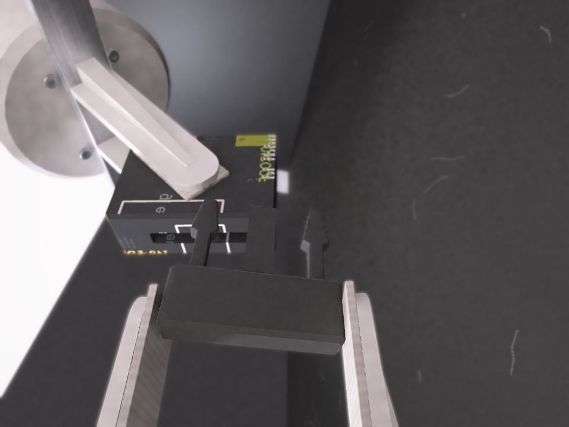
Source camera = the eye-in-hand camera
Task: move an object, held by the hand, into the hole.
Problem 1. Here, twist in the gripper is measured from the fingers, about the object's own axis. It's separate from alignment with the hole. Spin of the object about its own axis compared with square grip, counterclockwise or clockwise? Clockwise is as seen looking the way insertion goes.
clockwise
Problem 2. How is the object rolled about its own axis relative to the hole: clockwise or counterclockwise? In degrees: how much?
clockwise, 10 degrees
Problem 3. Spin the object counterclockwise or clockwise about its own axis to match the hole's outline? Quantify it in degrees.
counterclockwise, 10 degrees
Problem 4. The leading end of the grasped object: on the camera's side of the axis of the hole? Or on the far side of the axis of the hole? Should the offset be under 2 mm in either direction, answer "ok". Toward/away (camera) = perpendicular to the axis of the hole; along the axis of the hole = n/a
camera's side
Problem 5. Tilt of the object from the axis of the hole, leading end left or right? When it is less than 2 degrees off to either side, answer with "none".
none
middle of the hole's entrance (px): (206, 237)
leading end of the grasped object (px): (263, 211)
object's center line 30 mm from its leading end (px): (252, 321)
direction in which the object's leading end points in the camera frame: [0.03, -0.74, 0.68]
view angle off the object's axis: 47 degrees
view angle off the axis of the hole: 53 degrees
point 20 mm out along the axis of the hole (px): (196, 297)
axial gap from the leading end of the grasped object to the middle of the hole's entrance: 8 mm
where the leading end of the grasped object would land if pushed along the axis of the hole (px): (264, 189)
